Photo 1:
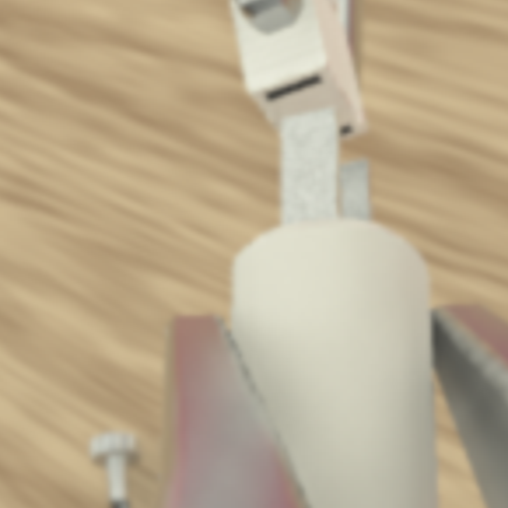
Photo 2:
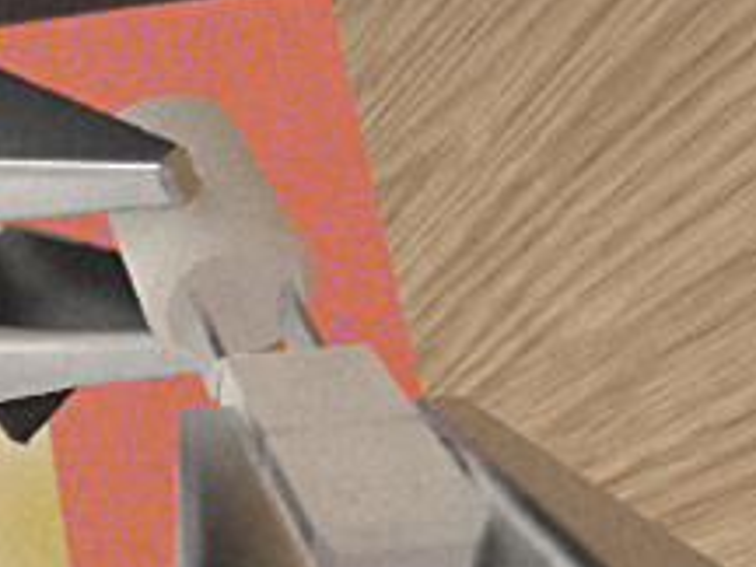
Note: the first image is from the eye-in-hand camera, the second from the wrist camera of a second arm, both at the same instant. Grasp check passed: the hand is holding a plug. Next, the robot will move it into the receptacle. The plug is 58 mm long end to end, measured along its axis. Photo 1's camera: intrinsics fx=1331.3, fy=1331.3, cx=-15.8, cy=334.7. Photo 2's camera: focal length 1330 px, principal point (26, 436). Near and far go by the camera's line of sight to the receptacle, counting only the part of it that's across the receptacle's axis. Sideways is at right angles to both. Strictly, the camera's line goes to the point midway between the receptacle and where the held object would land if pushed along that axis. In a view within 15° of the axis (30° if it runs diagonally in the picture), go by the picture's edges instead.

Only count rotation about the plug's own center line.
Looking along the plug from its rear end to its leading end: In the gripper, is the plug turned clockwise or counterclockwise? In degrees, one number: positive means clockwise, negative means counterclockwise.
-29

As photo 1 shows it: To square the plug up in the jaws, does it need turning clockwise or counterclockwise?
Clockwise

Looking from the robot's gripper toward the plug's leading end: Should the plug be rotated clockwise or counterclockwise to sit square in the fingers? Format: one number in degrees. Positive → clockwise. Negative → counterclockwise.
29

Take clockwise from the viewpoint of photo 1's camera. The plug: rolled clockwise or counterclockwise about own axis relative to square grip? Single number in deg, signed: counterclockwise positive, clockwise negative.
29
